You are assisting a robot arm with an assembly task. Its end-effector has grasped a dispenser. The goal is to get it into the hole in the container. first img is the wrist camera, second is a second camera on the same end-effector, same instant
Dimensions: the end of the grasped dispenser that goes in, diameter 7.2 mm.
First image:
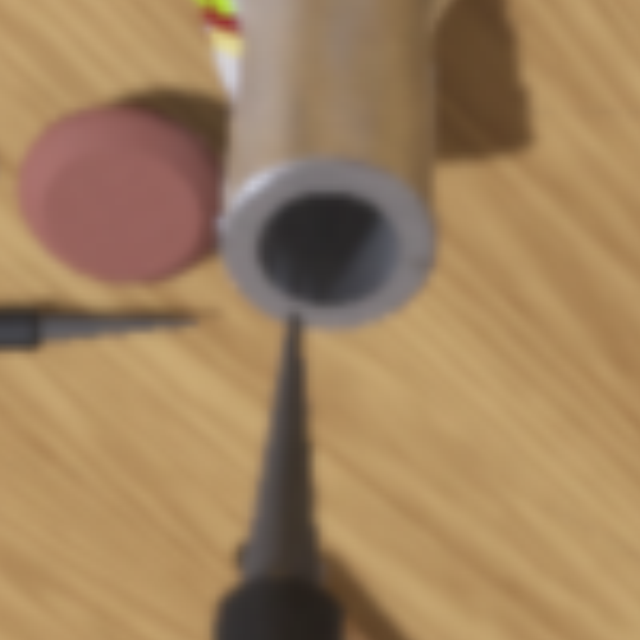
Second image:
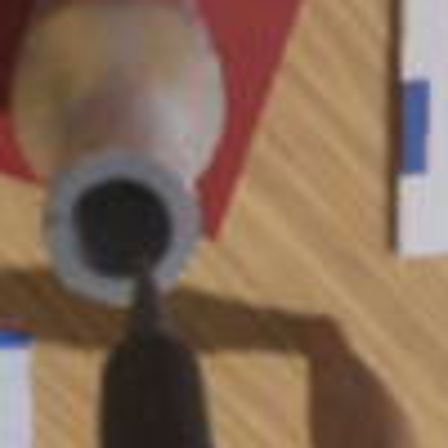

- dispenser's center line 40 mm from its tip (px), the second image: (152, 397)
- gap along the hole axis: 10.7 mm
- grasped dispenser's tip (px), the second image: (144, 261)
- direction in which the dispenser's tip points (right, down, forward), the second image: [-0.04, -0.48, 0.87]
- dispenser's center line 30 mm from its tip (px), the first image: (282, 558)
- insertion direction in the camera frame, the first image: [0.05, -0.77, 0.64]
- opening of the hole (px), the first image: (328, 250)
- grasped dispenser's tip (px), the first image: (294, 317)

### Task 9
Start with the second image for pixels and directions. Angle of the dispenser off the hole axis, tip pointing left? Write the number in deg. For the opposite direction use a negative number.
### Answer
-0.2
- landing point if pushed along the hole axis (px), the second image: (142, 234)
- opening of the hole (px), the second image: (120, 230)
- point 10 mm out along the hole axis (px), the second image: (121, 254)
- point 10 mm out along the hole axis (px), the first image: (325, 319)
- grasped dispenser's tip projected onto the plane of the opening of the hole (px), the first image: (298, 244)

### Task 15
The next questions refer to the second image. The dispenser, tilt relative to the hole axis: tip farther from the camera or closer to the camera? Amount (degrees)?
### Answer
0.0°

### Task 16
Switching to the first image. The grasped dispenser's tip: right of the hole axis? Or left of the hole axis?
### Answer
left

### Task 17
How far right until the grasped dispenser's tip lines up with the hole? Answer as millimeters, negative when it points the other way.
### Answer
2.9
